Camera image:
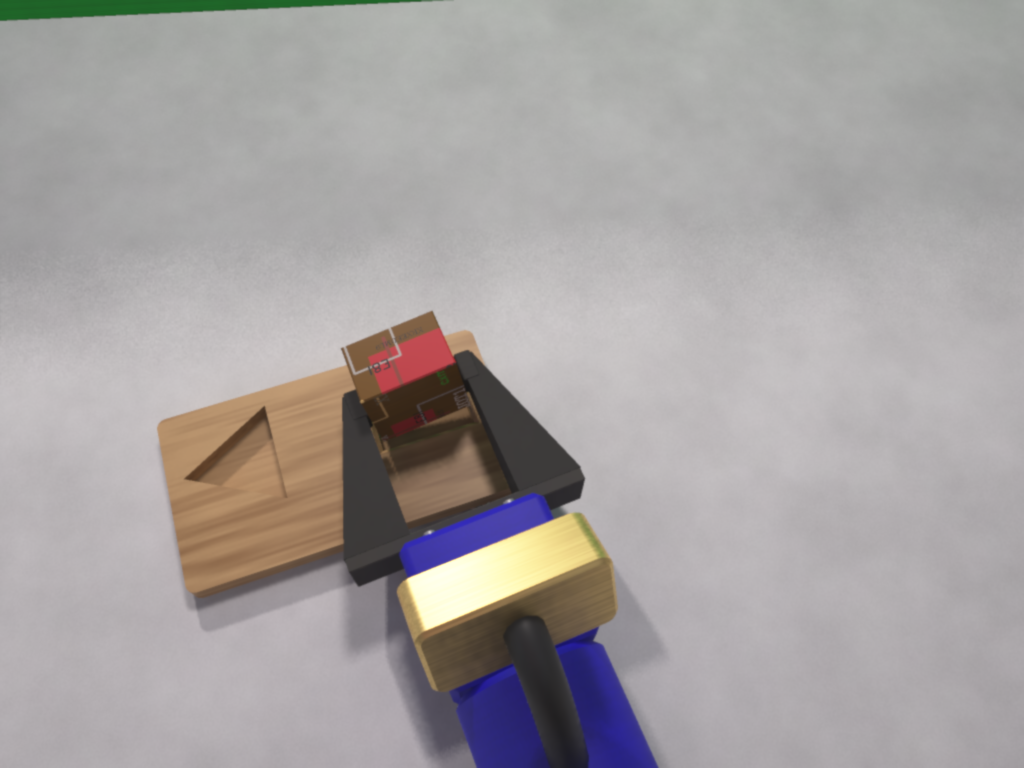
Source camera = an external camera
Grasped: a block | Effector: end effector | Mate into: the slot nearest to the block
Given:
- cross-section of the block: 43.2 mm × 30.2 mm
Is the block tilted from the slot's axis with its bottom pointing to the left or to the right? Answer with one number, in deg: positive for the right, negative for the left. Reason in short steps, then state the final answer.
Bottom at [417, 398]
30 mm back along its center line: [402, 366]
If it were straight, that would be at [411, 367]
The difference has a component of 8.0 px to the left
At about 2.29 px/mm, that's 8.0 / 2.29 = 3.5 mm
Its top leans asin(3.5 / 30) = 7° that way, so its bottom points to the right
Answer: 7
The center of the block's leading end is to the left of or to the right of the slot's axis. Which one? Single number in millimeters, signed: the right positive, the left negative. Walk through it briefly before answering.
Bottom at [417, 398], slot at [419, 406]
Gap along the axis ≈ 7.4 mm
Pushed straight in, it lands at [418, 404]
Its miss has a component of 0.1 px to the left
Scale that way ≈ 2.11 px/mm
Offset = 0.1 / 2.11 = 0.0 mm
Answer: 0.0
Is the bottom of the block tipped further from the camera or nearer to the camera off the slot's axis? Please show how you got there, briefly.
If it were straight, the block would be seen about 27° from end-on
It's seen about 31° from end-on
Its top leans 31 - 27 = 4° further from the camera, so its bottom points nearer to the camera
Answer: nearer
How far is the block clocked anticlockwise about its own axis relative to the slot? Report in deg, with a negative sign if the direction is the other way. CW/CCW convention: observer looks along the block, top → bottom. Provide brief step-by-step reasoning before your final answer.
Across its bottom, its midline runs from [375, 415] to [458, 380]
Matched to the slot, that would run from [375, 413] to [459, 382]
So it's rolled about 3° anticlockwise
Answer: 3
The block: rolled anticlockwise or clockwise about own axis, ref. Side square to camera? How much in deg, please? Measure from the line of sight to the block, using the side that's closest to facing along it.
2 deg clockwise
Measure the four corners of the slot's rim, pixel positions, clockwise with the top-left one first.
[365, 391], [453, 365], [473, 420], [382, 449]
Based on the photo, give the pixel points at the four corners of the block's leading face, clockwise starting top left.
[366, 391], [447, 357], [469, 405], [385, 440]
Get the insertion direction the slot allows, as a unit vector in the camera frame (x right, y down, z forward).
[-0.01, 0.46, 0.89]
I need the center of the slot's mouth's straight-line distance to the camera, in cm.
40.8 cm
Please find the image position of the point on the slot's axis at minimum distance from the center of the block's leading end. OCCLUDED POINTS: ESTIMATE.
[417, 399]
